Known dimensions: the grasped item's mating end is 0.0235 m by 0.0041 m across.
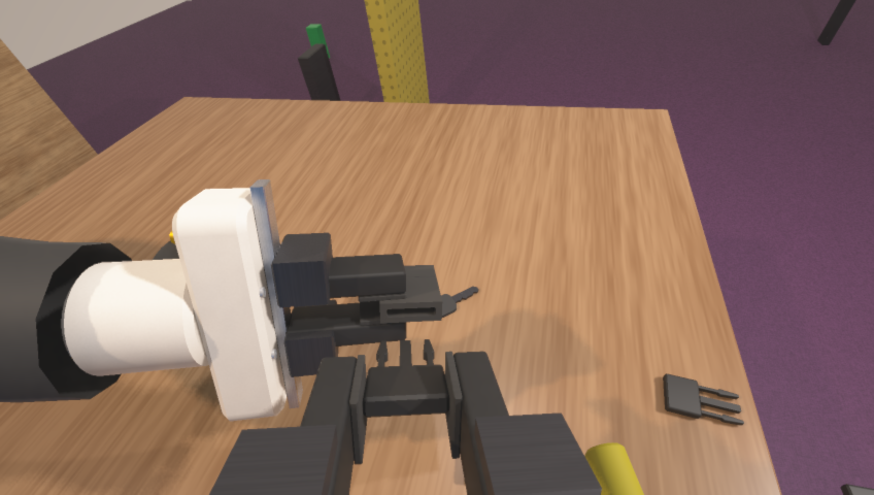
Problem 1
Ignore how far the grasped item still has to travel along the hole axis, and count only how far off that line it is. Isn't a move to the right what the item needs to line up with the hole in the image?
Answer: Yes

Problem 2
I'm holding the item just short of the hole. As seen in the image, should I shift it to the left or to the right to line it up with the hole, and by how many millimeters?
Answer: To the right, 3.9 mm

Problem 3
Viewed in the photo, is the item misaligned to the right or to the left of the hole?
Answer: Left

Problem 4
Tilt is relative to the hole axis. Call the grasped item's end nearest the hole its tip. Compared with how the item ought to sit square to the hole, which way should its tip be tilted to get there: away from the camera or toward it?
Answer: Toward it

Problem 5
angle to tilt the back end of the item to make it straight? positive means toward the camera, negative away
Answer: -13°
